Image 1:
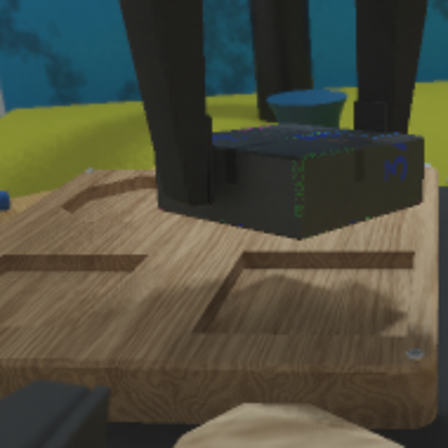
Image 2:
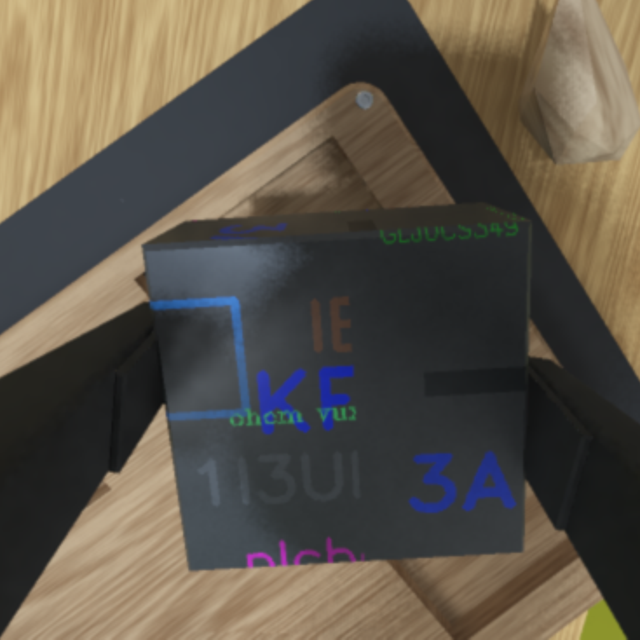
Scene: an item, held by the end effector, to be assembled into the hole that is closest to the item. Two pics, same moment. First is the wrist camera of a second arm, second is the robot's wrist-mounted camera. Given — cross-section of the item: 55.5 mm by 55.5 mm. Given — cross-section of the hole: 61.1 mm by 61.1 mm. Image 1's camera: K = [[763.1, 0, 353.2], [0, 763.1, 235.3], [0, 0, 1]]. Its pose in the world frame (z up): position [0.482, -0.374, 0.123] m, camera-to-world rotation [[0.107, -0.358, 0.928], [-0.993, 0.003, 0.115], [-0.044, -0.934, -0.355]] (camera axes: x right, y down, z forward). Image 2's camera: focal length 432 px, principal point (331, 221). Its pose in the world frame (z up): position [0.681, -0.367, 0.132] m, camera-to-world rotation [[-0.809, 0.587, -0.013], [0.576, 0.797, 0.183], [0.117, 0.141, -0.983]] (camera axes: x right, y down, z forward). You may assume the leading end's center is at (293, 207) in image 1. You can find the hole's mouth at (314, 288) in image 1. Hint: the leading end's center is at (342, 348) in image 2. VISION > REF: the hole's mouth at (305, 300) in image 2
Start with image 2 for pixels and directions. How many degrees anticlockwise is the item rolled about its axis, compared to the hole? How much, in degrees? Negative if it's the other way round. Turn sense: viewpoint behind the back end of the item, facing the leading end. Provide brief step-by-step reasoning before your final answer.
Across its leading end, its midline runs from (208, 355) to (477, 340)
Matched to the hole, that would run from (235, 418) to (456, 272)
So it's rolled about 32° clockwise
Answer: -32
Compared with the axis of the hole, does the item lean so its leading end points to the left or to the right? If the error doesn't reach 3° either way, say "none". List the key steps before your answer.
Leading end at (342, 348)
20 mm back along its center line: (346, 409)
If it were straight, that would be at (361, 403)
The difference has a component of 15.5 px to the left
At about 6.52 px/mm, that's 15.5 / 6.52 = 2.4 mm
Its back end leans asin(2.4 / 20) = 7° that way, so its leading end points to the right
Answer: Right
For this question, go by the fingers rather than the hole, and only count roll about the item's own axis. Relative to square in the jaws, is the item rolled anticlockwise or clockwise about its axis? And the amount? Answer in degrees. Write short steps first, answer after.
Across its leading end, its midline runs from (208, 355) to (477, 340)
Square in the fingers, that would run from (207, 329) to (474, 366)
So it's rolled about 12° anticlockwise
Answer: 12° anticlockwise
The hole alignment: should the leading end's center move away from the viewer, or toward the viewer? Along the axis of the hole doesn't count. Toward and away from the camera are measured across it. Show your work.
Image 2: leading end at (342, 348), hole at (305, 300)
Image 1: leading end at (293, 207), hole at (314, 288)
Let g be the gap along the axis, d the offset away from image 2's camera, and s the offset to the right in image 2
s ≈ 5.4 mm
In image 2 it looks 10.5 mm out along the axis: 0.32 g + 0.94 d - 0.07 s = 10.5
In image 1 it looks 24.1 mm out along the axis: 0.91 g + 0.22 d - 0.35 s = 24.1
Solving: g = 28.1 mm, d = 2.0 mm
Answer: Toward
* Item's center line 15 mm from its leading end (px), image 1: (292, 157)
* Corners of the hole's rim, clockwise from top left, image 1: (242, 251), (414, 251), (407, 335), (190, 333)
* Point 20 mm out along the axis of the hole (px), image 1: (310, 228)
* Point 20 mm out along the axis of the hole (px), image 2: (311, 330)
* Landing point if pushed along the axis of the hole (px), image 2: (327, 302)
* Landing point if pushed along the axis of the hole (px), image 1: (299, 293)
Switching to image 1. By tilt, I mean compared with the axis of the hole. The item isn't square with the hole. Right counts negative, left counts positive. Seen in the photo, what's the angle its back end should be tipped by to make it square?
3°
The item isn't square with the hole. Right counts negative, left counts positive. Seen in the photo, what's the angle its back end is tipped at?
-3°
